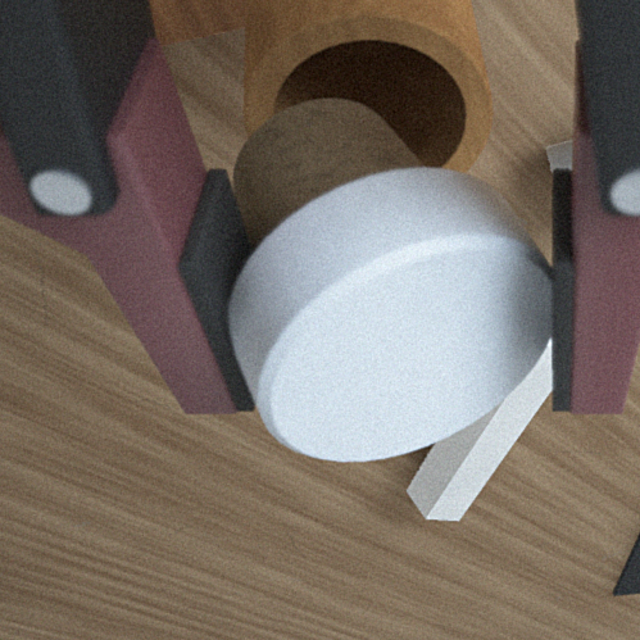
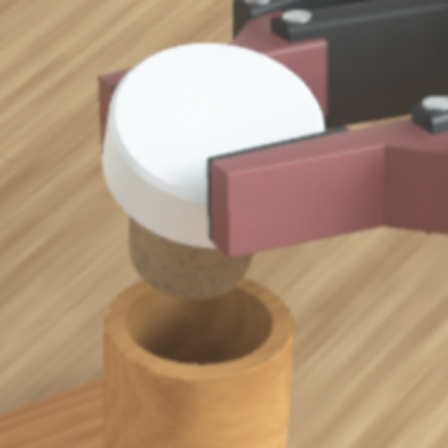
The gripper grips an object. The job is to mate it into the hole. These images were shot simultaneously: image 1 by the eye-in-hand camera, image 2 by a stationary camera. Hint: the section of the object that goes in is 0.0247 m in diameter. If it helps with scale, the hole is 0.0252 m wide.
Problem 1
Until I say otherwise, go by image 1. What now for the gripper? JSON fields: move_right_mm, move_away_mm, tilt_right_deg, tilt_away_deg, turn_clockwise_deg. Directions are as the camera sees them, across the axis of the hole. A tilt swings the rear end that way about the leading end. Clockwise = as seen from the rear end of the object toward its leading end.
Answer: {"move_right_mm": 7.4, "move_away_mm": 0.5, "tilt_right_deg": -18, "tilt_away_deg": 0, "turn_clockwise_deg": 0}
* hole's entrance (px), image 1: (371, 122)
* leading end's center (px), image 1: (316, 168)
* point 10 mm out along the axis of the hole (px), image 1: (376, 173)
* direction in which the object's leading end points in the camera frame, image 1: [-0.46, -0.72, 0.53]
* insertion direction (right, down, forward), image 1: [-0.17, -0.78, 0.61]
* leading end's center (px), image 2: (189, 252)
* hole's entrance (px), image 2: (199, 321)
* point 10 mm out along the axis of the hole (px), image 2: (201, 273)
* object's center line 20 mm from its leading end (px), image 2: (205, 174)
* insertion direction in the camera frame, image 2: [0.04, 0.76, 0.65]
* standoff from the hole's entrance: 9.4 mm
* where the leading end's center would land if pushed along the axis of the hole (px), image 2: (187, 298)
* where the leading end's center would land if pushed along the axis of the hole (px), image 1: (314, 120)
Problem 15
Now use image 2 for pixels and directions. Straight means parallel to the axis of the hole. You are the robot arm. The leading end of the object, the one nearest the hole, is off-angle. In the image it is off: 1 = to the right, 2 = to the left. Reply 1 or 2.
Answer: 2
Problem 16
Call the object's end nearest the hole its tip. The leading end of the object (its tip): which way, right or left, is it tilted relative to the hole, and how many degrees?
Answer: Left, 6.4°
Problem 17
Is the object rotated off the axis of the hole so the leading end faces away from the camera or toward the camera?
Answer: away
